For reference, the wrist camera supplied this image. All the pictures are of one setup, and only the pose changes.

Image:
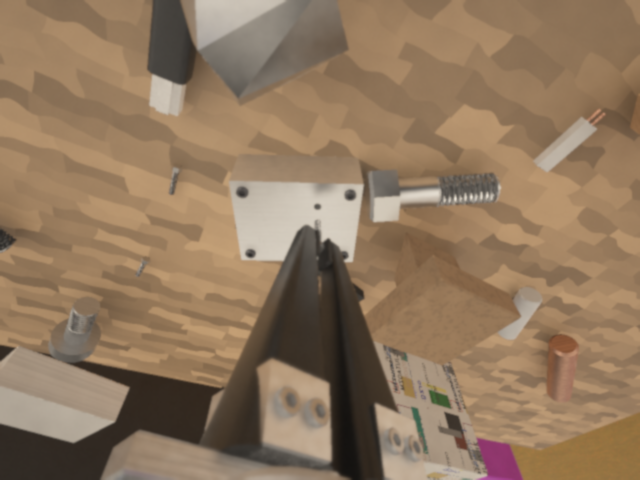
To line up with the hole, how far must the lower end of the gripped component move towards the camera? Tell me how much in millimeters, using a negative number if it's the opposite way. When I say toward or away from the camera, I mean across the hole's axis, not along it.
0.0
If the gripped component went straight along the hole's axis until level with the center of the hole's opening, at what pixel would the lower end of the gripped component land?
(317, 206)

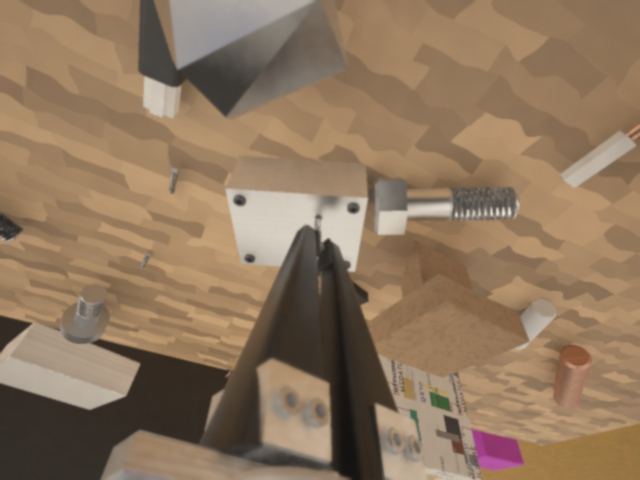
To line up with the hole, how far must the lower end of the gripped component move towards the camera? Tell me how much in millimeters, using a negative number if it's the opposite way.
1.1
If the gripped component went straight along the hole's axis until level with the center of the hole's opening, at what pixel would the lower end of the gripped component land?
(318, 219)

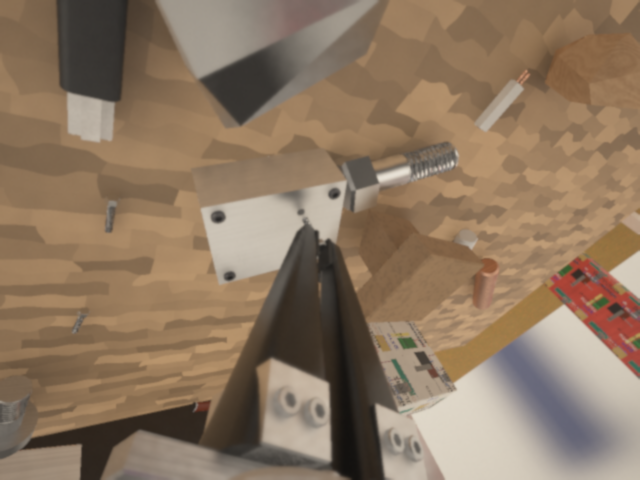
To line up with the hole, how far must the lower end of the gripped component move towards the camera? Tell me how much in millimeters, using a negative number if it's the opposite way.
3.6
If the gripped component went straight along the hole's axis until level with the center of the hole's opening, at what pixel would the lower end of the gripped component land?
(303, 217)

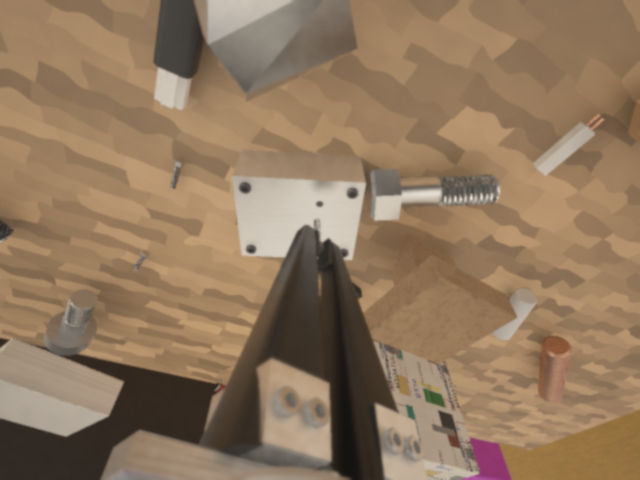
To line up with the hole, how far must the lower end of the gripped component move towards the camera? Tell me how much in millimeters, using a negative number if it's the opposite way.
-0.3
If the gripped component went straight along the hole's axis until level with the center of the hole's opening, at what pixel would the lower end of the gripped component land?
(316, 203)

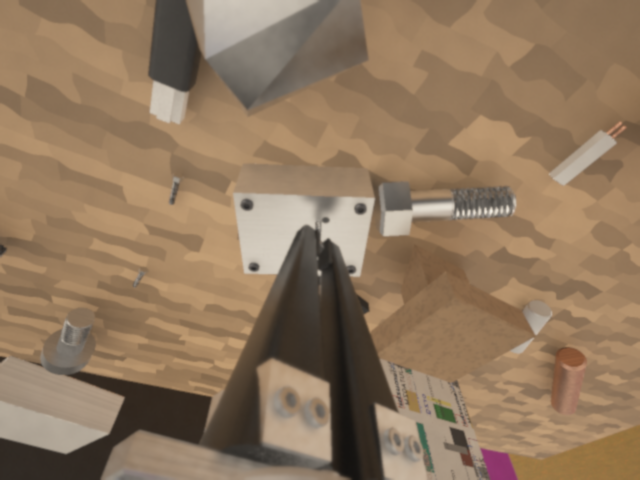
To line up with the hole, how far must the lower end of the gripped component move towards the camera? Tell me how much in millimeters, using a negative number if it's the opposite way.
0.1
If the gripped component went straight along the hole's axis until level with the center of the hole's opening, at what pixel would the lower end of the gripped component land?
(318, 220)

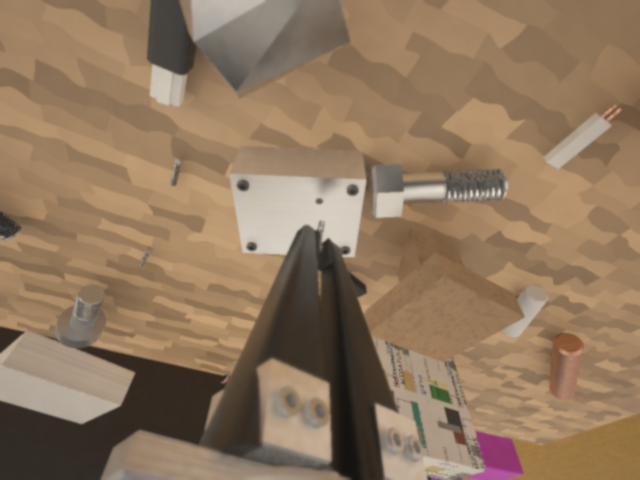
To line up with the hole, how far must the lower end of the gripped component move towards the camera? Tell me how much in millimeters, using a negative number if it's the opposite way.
3.3
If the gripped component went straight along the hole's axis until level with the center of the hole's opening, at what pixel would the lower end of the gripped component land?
(322, 207)

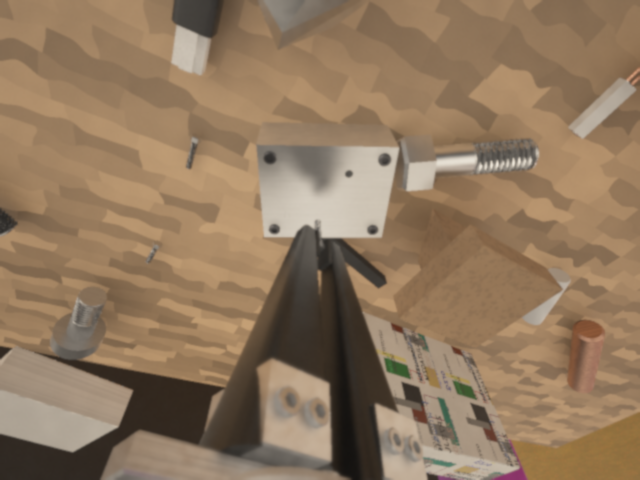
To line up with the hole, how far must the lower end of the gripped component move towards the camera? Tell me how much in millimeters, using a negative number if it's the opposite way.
14.9
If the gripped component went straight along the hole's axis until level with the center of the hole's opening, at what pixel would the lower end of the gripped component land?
(316, 206)

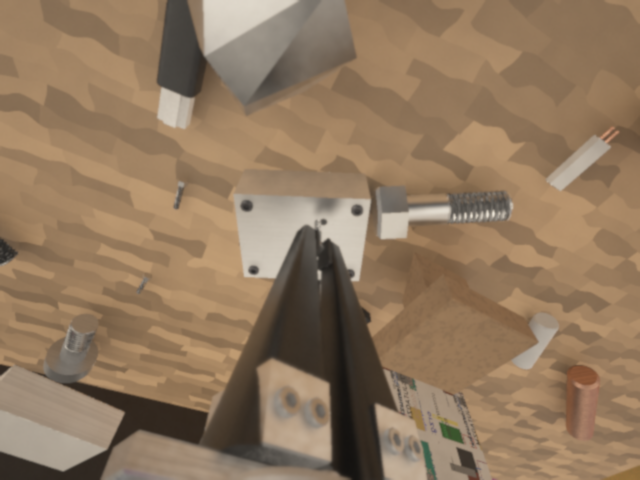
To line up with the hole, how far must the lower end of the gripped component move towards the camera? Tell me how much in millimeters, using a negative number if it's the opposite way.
-2.6
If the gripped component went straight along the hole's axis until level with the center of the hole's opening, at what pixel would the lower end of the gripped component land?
(317, 217)
